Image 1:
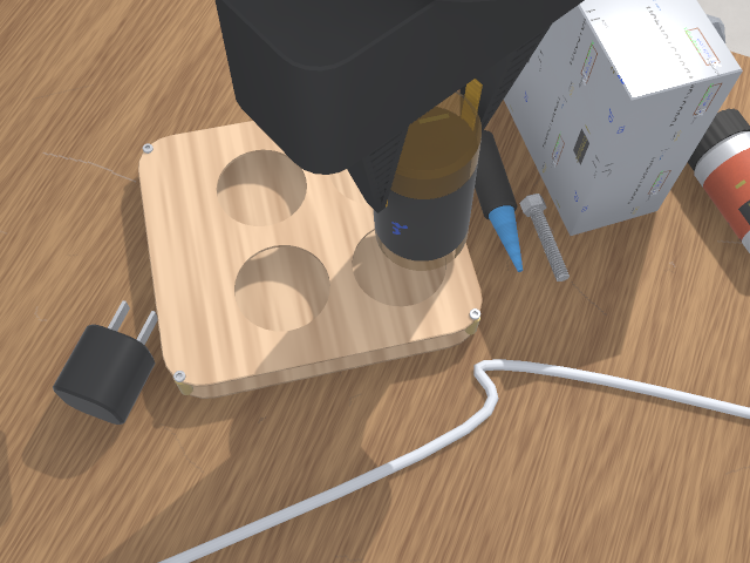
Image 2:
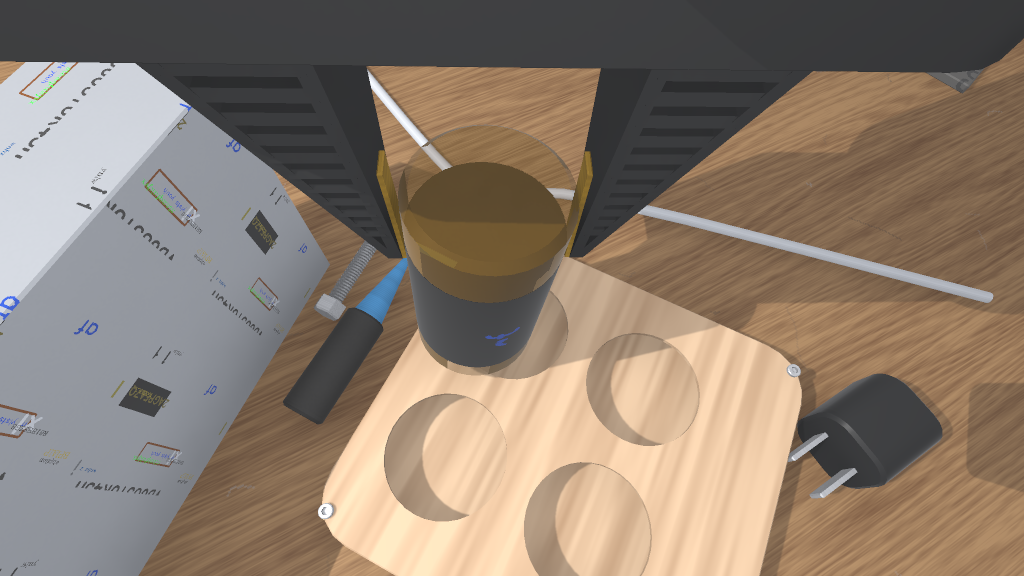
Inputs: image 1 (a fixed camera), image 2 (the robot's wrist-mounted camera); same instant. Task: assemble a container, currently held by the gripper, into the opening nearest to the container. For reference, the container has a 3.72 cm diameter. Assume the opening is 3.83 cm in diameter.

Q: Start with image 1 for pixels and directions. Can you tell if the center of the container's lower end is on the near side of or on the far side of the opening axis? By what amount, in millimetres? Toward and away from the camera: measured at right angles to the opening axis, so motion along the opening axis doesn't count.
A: far side, 11 mm
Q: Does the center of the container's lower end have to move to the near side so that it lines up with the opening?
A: yes
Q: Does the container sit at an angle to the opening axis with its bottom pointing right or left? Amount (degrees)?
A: right, 3 degrees
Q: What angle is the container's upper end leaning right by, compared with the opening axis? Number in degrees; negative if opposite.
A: -3
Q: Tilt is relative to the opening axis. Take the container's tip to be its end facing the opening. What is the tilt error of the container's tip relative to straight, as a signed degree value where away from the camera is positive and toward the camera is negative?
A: +3°
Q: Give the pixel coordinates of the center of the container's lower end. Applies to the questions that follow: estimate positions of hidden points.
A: (421, 230)
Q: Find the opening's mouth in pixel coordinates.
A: (399, 263)
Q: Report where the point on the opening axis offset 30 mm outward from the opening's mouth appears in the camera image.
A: (402, 226)
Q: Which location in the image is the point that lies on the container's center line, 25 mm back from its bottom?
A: (422, 200)
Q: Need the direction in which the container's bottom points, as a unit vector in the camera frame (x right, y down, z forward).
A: [0.04, 0.40, 0.92]
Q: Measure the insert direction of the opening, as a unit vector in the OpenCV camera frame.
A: [-0.01, 0.44, 0.90]
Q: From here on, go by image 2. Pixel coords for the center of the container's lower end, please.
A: (475, 322)
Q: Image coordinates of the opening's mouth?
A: (513, 325)
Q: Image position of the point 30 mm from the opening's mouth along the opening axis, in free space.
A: (518, 289)
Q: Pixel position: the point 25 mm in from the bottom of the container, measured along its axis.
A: (479, 290)
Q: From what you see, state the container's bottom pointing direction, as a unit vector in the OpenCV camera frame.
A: [-0.11, 0.42, 0.90]
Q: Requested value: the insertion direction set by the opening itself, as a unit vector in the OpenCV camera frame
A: [-0.04, 0.42, 0.91]
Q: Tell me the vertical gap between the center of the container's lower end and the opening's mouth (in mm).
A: 9 mm
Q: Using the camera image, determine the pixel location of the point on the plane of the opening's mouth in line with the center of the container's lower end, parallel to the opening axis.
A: (475, 331)
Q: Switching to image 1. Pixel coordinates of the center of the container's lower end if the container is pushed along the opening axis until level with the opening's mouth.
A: (419, 241)
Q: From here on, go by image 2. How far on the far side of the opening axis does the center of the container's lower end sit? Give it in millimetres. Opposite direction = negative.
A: -3
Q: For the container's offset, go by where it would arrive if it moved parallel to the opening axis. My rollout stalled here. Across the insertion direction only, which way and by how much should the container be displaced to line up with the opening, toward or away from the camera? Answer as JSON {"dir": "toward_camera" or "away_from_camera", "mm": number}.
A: {"dir": "away_from_camera", "mm": 3}
